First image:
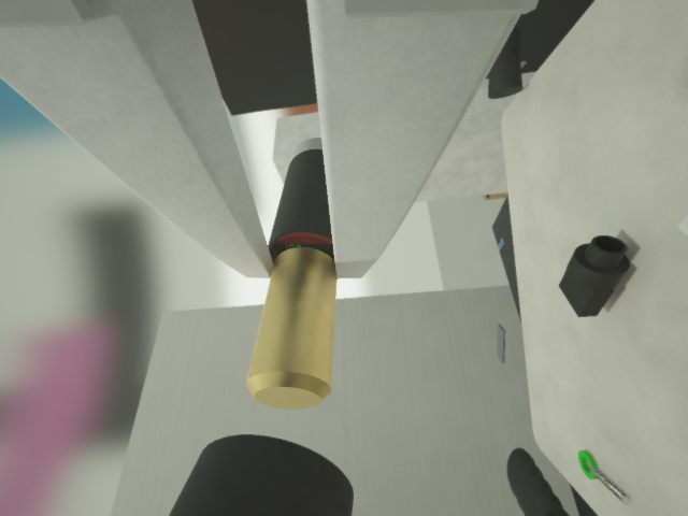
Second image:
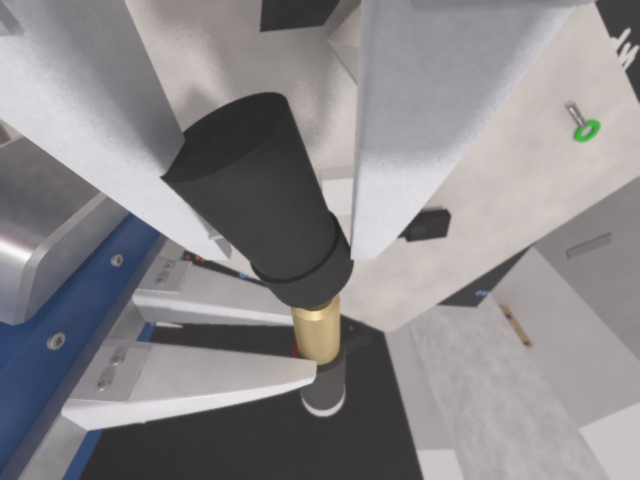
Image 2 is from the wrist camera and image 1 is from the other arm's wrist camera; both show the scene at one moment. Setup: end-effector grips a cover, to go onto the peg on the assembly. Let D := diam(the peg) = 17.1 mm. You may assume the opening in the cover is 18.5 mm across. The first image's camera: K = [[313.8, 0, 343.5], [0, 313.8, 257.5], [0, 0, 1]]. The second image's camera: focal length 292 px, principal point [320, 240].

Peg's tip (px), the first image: [287, 399]
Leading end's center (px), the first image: [276, 480]
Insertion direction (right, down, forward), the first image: [0.02, -0.74, 0.67]
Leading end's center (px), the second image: [311, 268]
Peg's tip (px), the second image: [314, 294]
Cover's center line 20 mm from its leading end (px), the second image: [282, 225]
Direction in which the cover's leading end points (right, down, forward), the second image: [0.34, 0.62, 0.71]
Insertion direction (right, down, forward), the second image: [0.04, 0.74, 0.68]
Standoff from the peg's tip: 13 mm
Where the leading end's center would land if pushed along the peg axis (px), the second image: [314, 294]
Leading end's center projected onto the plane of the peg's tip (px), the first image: [287, 399]
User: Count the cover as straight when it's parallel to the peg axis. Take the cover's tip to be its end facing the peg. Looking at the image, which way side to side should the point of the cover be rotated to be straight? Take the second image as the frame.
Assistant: Left
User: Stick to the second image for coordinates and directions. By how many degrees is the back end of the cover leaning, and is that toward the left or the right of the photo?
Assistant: 18°, toward the left.
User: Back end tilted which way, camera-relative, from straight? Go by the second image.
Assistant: Toward the camera.
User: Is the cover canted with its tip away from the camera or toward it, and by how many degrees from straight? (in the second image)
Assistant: Tip away from the camera, 5°
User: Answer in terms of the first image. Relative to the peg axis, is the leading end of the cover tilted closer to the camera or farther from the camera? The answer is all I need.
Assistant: Farther
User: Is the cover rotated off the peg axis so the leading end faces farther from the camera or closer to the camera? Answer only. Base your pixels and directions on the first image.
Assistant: Farther
